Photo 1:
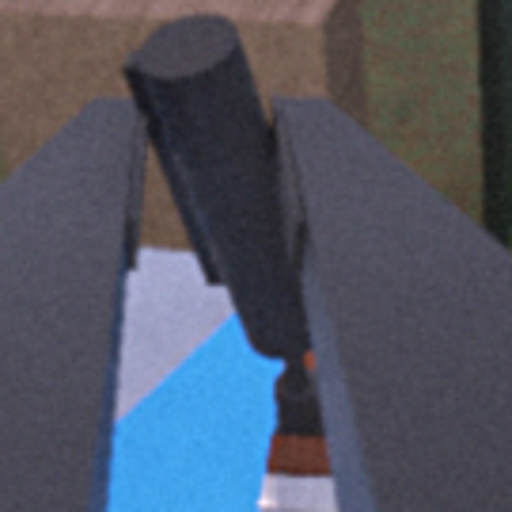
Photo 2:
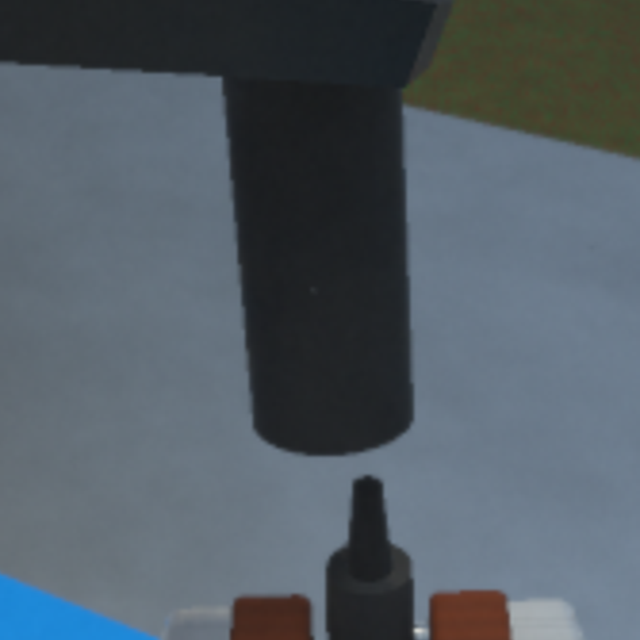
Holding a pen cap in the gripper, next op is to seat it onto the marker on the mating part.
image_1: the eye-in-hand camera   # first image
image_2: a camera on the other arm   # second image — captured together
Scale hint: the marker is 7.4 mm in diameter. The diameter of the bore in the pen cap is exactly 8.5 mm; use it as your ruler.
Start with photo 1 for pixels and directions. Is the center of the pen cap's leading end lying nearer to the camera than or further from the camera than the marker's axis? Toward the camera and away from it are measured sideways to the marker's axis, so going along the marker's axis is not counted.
Nearer

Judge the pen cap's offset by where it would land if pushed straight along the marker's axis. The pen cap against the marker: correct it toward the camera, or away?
away

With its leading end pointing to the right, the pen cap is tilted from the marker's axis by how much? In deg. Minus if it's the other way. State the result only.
10
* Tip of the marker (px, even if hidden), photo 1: (293,344)
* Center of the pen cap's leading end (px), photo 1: (289,328)
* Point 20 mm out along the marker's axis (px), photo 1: (282,235)
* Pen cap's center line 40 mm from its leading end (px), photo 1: (204,90)
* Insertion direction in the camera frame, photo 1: [0.11, 0.86, 0.50]
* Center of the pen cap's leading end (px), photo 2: (333,422)
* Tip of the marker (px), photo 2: (367,484)
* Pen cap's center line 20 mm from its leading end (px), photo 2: (316,145)
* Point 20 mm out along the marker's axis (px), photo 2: (361,242)
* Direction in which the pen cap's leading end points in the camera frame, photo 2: [0.04, 0.85, 0.52]
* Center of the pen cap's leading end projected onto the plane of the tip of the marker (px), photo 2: (336,486)
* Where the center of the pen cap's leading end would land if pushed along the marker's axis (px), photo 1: (292,357)
